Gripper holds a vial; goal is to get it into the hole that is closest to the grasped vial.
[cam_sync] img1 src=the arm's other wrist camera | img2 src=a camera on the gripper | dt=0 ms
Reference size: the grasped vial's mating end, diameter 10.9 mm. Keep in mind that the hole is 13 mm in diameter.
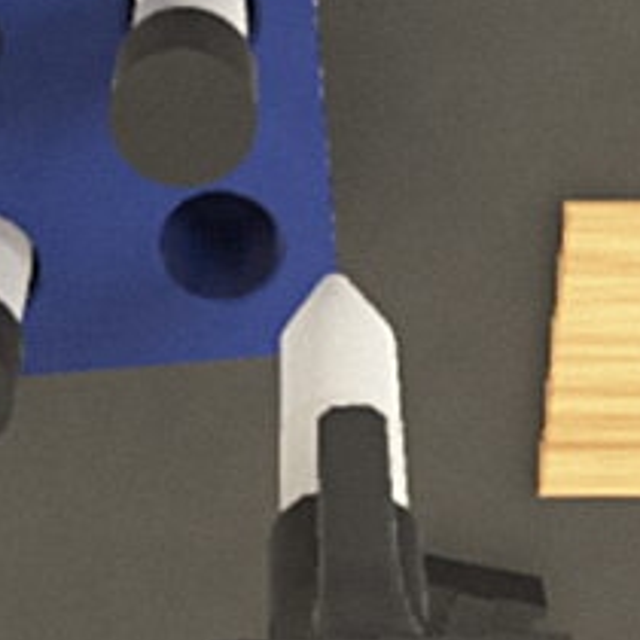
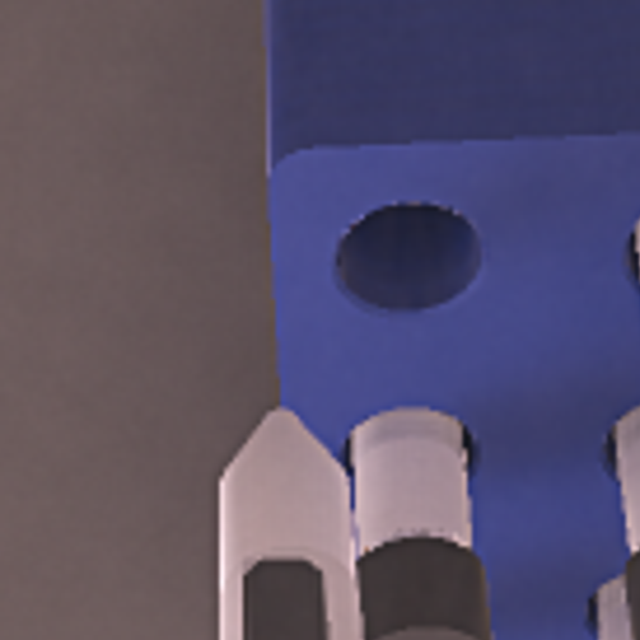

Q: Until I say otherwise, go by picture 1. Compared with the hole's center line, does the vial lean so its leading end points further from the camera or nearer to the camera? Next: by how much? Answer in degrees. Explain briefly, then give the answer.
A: Leading end at (334, 285)
10 mm back along its center line: (337, 349)
If it were straight, that would be at (338, 334)
The difference has a component of 15.2 px further from the camera
At about 9.23 px/mm, that's 15.2 / 9.23 = 1.6 mm
Its back end leans asin(1.6 / 10) = 9° that way, so its leading end points nearer to the camera
=> 9 degrees nearer
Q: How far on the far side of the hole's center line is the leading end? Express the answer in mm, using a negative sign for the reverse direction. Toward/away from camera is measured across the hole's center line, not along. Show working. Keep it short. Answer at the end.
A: Picture 1: leading end at (334, 285), hole at (219, 249)
Picture 2: leading end at (280, 421), hole at (410, 262)
Let g be the gap along the axis, d the offset away from picture 1's camera, and s the offset to the right in picture 1
s ≈ 11.7 mm
In picture 1 it looks 3.1 mm out along the axis: 0.45 g + 0.89 d - 0.06 s = 3.1
In picture 2 it looks 12.4 mm out along the axis: 0.68 g - 0.72 d - 0.1 s = 12.4
Solving: g = 15.9 mm, d = -3.8 mm
=> -3.8
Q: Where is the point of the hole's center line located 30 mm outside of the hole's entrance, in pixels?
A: (214, 395)
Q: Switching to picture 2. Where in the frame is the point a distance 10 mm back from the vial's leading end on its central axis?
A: (284, 495)
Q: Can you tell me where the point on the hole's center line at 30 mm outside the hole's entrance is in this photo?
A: (428, 518)
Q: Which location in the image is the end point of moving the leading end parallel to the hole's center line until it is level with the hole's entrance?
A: (277, 292)
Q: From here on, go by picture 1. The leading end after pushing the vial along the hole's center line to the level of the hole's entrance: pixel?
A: (329, 214)
